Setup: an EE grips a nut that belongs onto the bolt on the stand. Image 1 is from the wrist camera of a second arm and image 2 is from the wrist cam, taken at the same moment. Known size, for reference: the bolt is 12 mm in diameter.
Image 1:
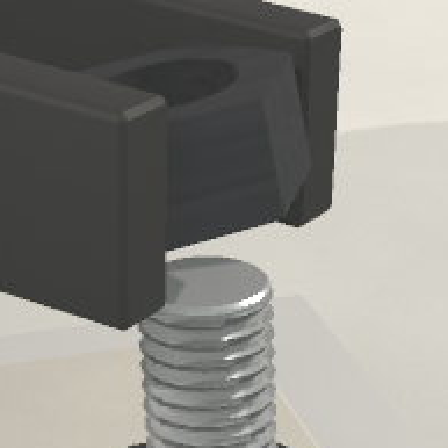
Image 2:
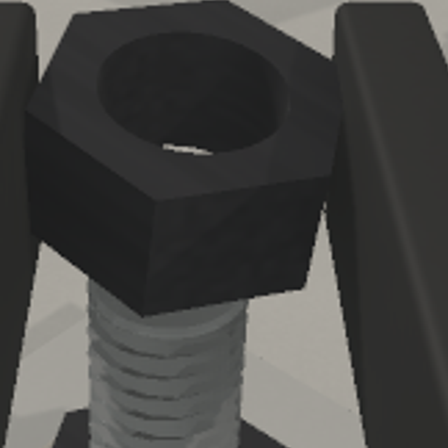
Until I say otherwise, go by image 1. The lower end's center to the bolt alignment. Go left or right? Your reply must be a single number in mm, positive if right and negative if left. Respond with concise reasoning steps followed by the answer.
Lower end at (189, 203), bolt at (204, 281)
Gap along the axis ≈ 7.1 mm
Pushed straight on, it lands at (193, 281)
Its miss has a component of 11.0 px left
Scale that way ≈ 11.66 px/mm
Offset = 11.0 / 11.66 = 0.9 mm
=> 0.9

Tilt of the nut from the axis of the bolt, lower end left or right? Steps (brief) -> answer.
Lower end at (189, 203)
10 mm back along its center line: (163, 87)
If it were straight, that would be at (183, 86)
The difference has a component of 19.6 px left
At about 12.37 px/mm, that's 19.6 / 12.37 = 1.6 mm
Its top leans asin(1.6 / 10) = 9° that way, so its lower end points right
=> Right
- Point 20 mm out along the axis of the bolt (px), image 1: (193, 50)
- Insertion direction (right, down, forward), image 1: [-0.02, 0.84, 0.55]
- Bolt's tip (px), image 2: (168, 279)
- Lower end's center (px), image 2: (178, 205)
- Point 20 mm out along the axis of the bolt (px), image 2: (176, 33)
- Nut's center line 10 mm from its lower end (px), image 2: (193, 91)
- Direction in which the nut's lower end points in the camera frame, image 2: [-0.10, 0.79, 0.60]
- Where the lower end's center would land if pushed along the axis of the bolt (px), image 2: (175, 286)

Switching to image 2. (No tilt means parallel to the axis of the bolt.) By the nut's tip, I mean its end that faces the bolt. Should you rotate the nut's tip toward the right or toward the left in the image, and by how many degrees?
Toward the right, 4°
